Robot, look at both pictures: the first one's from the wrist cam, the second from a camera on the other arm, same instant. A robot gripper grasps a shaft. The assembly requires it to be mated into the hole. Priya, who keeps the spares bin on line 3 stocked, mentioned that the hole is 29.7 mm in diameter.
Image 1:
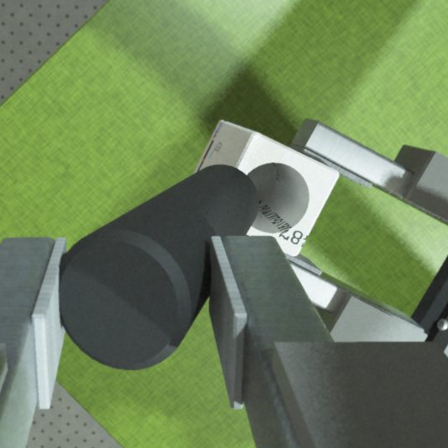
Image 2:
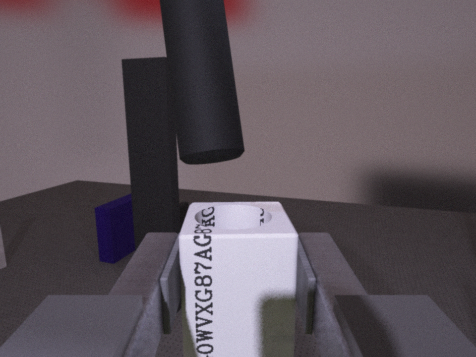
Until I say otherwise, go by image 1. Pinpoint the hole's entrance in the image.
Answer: [273, 198]
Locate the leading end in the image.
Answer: [221, 200]
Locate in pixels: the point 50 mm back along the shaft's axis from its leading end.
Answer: [193, 228]
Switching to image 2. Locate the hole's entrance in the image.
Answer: [233, 215]
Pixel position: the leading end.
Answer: [212, 159]
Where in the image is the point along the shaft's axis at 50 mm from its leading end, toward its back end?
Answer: [198, 49]
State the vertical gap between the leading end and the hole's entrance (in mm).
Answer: 18.3 mm
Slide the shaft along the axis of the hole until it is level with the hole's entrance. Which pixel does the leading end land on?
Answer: [213, 200]
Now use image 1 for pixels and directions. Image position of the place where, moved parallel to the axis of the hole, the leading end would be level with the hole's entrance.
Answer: [215, 192]
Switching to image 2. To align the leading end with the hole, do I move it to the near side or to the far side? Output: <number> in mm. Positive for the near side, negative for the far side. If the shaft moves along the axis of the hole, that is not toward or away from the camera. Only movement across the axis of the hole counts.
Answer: +22.6
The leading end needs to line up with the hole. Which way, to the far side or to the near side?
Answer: near side
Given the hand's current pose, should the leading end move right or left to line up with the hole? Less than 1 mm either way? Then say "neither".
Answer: right
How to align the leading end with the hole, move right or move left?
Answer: right
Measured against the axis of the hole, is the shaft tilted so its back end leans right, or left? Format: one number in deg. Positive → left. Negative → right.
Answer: +7
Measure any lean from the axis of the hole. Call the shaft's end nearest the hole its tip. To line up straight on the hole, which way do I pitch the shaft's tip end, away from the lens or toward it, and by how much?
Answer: Away from the lens, 17°
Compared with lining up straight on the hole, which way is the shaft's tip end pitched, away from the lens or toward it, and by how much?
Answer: Toward the lens, 17°
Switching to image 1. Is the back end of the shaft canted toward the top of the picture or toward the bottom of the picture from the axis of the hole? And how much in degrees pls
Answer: up, 1°
